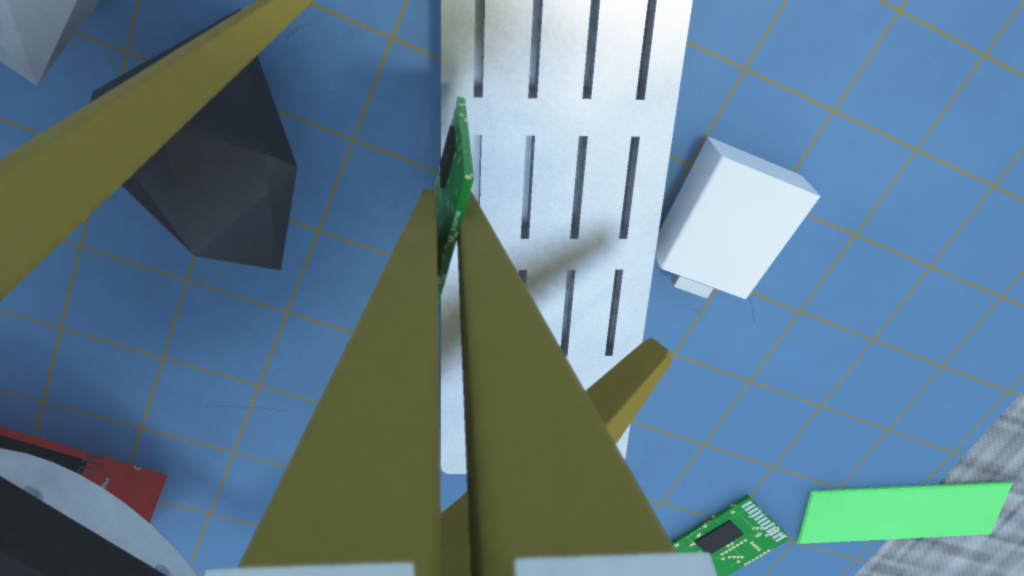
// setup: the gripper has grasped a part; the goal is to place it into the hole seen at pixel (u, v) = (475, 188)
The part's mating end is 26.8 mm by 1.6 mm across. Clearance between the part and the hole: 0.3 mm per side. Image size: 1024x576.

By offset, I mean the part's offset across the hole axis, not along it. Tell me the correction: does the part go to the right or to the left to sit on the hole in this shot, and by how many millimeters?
To the right, 6.3 millimeters
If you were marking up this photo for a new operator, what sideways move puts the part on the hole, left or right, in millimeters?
Right, 6.3 mm
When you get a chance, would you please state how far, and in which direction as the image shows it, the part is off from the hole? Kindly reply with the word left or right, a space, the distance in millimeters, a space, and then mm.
left 6.3 mm
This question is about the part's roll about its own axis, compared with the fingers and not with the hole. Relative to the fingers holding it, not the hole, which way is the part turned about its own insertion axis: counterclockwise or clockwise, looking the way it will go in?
Clockwise
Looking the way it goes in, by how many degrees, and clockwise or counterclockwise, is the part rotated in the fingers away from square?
It's rotated 14° clockwise away from square.
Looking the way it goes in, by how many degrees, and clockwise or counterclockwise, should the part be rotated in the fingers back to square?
It should be rotated 14° counterclockwise back to square.
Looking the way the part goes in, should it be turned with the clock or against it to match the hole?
Against it
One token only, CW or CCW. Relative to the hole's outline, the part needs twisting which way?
CCW
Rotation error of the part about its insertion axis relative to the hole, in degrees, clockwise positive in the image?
+14
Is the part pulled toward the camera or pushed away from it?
pulled
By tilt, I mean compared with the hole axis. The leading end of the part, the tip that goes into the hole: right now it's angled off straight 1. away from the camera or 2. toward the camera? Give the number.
1
